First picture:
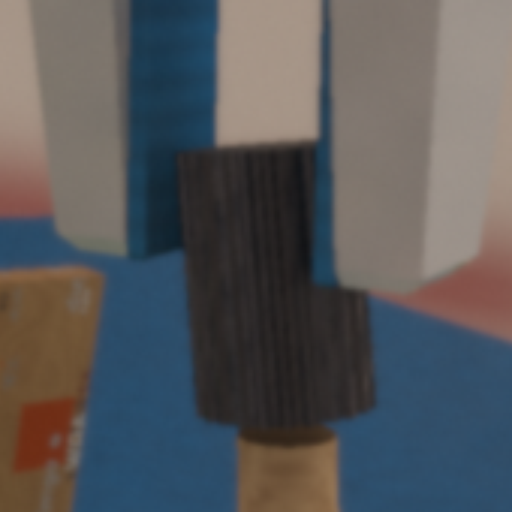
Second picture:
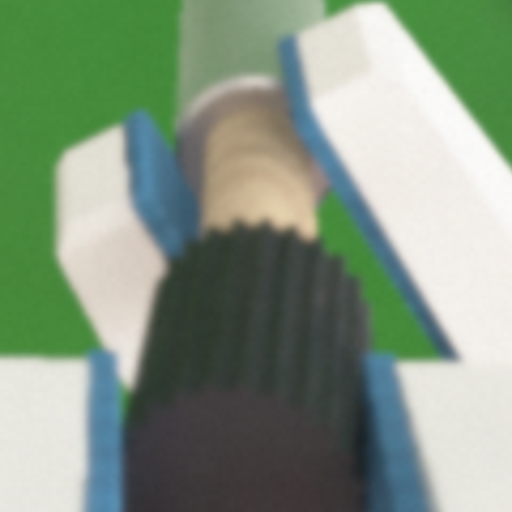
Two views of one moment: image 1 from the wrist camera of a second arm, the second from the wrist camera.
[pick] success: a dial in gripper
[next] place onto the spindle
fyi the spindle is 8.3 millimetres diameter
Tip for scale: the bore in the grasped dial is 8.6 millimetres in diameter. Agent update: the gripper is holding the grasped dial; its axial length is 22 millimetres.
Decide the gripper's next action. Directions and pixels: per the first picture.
Tilt the dial's tail end 3.6° right and 2.5° towards the camera, pivoting on its leading end. Then push it straight on.
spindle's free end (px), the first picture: [286, 433]
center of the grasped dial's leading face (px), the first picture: [285, 408]
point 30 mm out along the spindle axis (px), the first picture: [280, 72]
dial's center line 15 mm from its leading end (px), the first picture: [271, 227]
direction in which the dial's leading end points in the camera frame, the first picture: [0.08, 1.00, 0.02]
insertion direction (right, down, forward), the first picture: [0.03, 1.00, 0.07]
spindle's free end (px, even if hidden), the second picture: [261, 304]
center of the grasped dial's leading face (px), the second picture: [260, 319]
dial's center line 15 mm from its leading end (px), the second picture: [245, 438]
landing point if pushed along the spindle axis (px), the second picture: [260, 303]
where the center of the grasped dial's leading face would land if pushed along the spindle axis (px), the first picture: [286, 433]

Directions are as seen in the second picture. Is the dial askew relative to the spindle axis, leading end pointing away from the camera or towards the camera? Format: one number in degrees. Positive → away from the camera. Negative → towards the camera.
0.8

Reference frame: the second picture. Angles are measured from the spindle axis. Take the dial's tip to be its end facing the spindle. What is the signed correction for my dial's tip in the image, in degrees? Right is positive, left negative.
-4.3°

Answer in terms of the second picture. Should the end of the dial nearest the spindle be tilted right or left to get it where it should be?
left
